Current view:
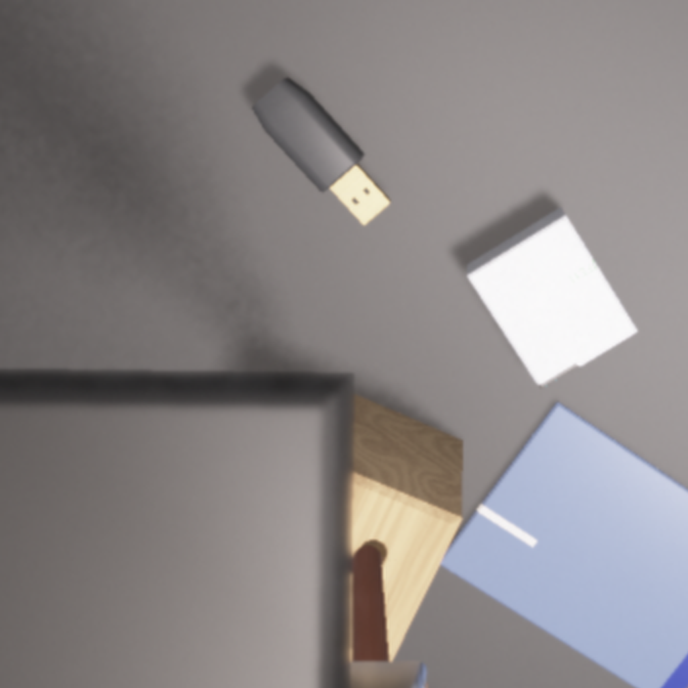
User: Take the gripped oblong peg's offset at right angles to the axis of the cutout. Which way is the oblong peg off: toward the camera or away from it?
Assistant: Toward the camera, 16 mm.

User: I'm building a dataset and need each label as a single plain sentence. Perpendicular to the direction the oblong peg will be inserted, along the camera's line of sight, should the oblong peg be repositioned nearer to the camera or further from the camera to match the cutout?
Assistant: It should be repositioned further from the camera.

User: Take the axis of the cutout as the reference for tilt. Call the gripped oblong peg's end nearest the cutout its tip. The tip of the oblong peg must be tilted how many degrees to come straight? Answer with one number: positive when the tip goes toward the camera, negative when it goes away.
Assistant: +9°

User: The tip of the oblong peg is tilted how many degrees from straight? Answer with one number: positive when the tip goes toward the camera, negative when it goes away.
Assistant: -9°

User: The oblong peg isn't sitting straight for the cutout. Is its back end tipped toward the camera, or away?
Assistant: Toward

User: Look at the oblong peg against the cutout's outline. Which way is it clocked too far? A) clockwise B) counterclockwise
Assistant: B

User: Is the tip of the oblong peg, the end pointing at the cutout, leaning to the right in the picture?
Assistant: No
